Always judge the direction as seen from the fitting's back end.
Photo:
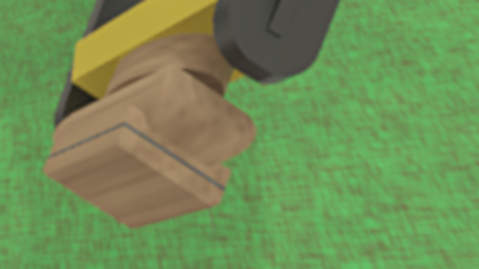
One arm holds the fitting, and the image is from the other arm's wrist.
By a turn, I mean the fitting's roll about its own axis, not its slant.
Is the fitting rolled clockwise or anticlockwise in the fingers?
anticlockwise
